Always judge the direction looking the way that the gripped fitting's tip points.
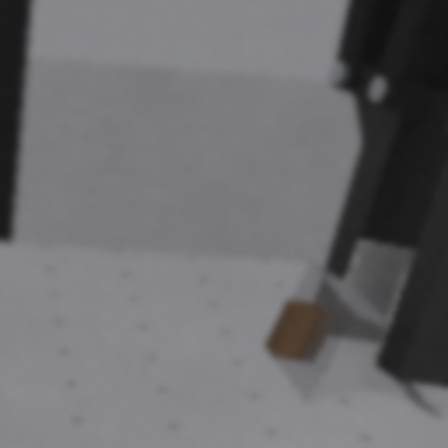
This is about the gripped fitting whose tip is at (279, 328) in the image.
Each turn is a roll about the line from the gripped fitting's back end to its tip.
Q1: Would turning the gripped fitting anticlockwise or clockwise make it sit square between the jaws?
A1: Clockwise
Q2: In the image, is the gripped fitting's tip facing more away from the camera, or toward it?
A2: Toward
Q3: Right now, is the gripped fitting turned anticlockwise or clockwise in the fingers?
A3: Anticlockwise
